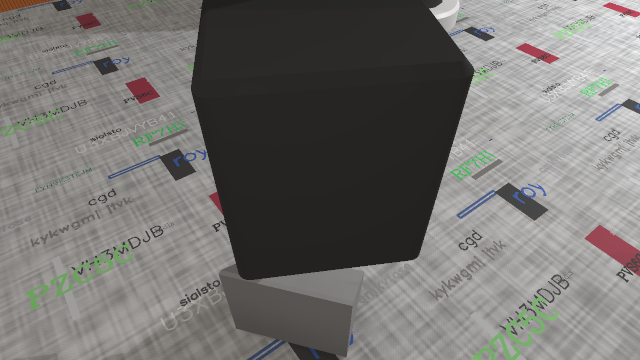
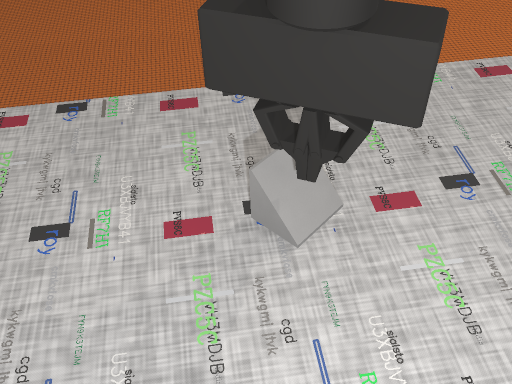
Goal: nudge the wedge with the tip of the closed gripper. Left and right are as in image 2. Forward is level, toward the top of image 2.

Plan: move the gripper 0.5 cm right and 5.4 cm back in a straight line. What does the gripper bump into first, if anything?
Nothing
